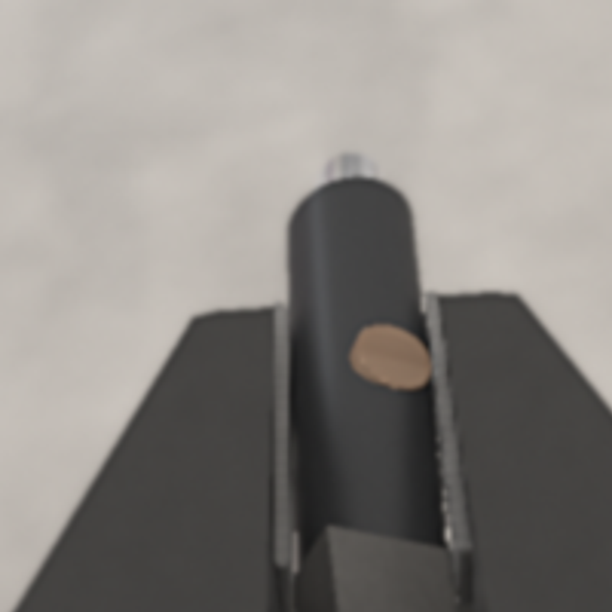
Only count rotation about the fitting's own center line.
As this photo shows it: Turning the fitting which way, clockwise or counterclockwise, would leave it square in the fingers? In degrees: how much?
Counterclockwise, 25 deg
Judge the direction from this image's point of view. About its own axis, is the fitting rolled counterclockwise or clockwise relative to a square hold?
Clockwise
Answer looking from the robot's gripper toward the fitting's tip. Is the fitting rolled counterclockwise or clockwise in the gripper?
Clockwise
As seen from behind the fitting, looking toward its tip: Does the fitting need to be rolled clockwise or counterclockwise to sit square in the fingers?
Counterclockwise
